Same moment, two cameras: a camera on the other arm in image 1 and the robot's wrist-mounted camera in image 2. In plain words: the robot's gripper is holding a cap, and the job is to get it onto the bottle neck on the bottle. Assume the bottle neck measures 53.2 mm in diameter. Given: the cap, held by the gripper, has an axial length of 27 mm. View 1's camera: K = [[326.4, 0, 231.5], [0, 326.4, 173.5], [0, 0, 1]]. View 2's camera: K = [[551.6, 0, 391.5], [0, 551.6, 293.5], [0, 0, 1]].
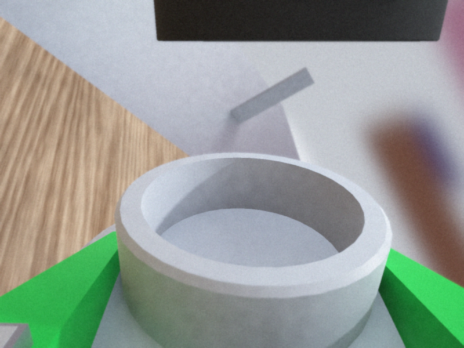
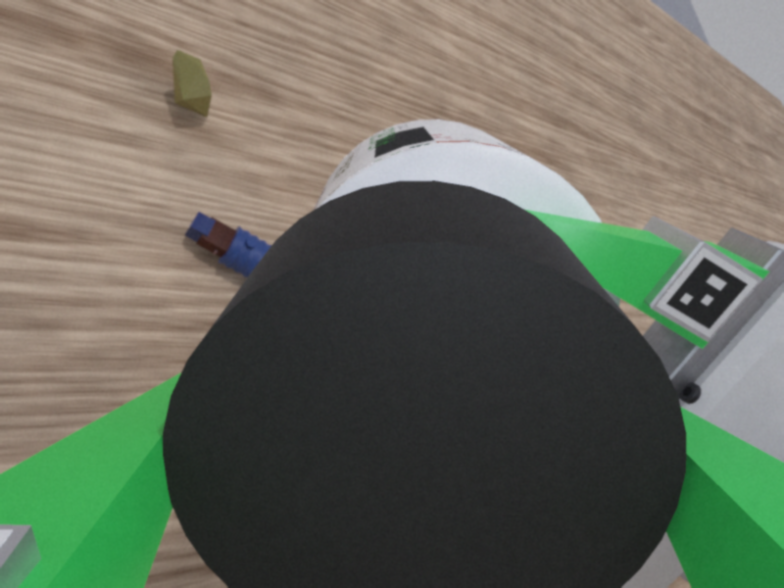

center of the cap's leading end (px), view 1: (288, 41)
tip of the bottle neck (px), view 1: (251, 196)
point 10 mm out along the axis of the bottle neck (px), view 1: (255, 149)
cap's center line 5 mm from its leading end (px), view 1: (290, 15)
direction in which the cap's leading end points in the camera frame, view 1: [0.00, 0.92, 0.38]
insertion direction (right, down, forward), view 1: [-0.05, 0.91, 0.40]
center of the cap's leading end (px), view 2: (417, 362)
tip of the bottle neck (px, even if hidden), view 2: (462, 359)
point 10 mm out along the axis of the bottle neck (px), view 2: (469, 383)
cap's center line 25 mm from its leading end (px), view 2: (419, 473)
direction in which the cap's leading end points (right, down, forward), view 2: [0.03, -0.39, 0.92]
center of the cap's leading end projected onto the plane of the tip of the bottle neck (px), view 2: (408, 293)
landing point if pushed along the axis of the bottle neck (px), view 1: (275, 164)

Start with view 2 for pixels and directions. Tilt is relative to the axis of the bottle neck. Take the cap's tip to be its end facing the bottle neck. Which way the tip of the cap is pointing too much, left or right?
It points too much to the right.

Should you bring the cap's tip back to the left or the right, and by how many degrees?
The left, 3°

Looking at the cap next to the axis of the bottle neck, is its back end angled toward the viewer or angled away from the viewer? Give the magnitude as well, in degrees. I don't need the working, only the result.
away, 1°

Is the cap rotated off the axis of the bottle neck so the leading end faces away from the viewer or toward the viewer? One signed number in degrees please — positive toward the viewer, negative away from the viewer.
1

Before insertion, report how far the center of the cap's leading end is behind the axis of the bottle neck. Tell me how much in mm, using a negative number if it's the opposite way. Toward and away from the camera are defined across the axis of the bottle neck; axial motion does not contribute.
-18

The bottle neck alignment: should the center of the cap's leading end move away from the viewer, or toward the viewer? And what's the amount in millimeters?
away, 18 mm
